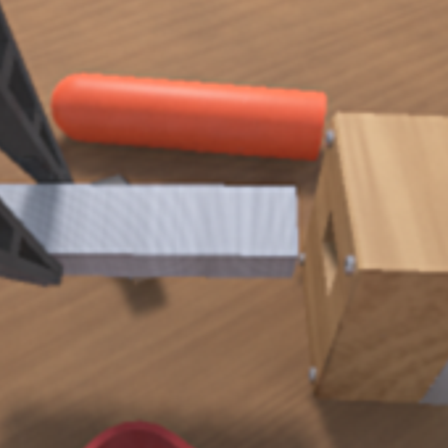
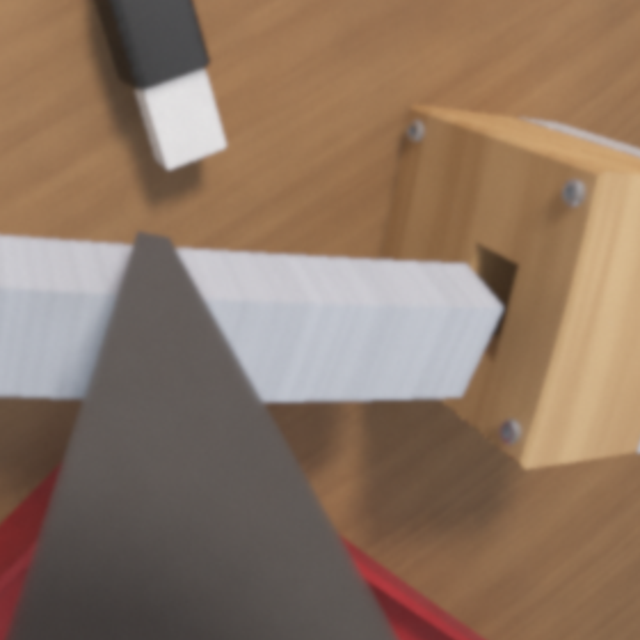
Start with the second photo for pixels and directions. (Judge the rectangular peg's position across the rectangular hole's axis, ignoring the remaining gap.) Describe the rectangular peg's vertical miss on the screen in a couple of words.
Too far down

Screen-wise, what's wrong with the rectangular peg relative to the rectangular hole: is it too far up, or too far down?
It's too far down on the screen.

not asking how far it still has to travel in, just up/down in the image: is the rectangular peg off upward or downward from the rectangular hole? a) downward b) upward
a

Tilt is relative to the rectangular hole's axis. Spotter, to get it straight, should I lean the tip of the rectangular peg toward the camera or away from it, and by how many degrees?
Away from the camera, 2.0°

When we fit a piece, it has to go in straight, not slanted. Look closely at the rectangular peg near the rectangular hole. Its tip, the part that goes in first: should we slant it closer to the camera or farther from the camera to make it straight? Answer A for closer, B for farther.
B

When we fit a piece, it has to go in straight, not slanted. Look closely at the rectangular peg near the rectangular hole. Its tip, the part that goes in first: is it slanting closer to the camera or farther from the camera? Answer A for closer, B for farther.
A

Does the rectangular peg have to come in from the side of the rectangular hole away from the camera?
No

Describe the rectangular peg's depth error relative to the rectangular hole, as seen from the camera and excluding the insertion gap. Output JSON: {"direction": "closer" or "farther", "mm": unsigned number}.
{"direction": "closer", "mm": 8.1}

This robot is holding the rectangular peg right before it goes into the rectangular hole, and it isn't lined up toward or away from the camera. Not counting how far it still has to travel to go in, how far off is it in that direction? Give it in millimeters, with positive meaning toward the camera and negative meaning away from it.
+8.1 mm

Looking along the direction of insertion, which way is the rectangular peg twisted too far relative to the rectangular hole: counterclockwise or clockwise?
clockwise
